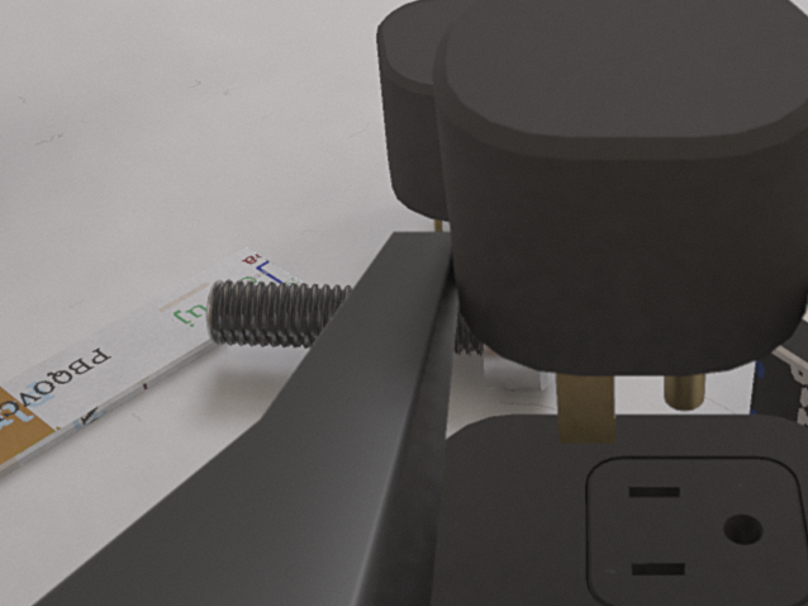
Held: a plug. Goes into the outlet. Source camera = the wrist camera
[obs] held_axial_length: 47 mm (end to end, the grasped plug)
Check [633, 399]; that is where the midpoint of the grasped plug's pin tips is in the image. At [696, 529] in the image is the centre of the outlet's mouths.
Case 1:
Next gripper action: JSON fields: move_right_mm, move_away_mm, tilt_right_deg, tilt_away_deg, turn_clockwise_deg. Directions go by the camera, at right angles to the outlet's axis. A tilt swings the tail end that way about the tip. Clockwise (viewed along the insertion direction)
{"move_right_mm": 8.8, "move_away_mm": 1.3, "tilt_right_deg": 2, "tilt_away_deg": 4, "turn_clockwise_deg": -2}
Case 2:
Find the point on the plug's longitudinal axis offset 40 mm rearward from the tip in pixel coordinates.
[633, 113]
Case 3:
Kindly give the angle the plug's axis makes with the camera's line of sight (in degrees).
42.9°
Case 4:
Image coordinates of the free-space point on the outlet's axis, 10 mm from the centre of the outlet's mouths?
[702, 474]
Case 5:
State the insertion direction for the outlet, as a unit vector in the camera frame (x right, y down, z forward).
[-0.03, 0.78, 0.63]
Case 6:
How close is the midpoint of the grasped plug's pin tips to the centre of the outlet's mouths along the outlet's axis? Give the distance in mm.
23 mm
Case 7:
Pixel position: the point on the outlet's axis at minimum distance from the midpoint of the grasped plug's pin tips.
[709, 397]
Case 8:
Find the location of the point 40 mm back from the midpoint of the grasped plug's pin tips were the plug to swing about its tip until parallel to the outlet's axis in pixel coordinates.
[646, 99]
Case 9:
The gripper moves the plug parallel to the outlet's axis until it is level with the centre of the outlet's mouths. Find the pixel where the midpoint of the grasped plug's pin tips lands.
[627, 532]
